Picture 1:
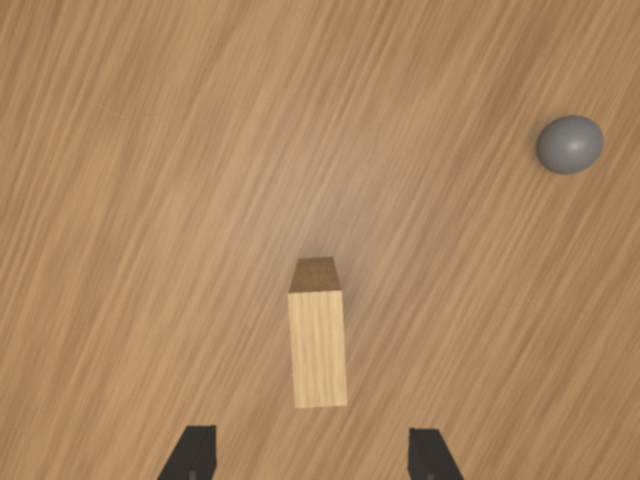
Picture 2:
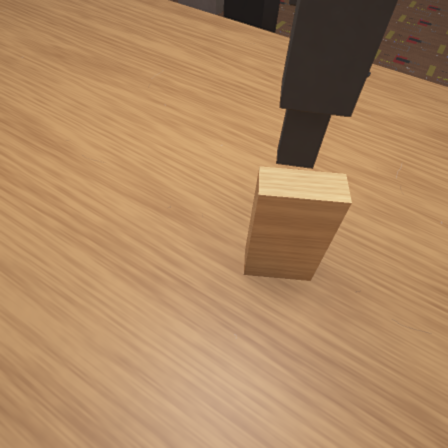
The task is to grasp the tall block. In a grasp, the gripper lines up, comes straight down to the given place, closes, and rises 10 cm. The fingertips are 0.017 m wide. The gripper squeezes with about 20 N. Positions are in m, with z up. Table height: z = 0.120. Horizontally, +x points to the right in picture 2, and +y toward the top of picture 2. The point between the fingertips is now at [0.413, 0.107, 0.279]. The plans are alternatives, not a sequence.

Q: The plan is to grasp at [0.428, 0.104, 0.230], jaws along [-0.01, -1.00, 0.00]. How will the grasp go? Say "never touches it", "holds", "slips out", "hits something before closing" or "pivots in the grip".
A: never touches it

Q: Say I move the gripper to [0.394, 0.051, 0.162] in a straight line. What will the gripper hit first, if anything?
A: The tall block

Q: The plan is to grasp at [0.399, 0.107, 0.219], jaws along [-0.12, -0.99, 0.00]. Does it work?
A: Yes.
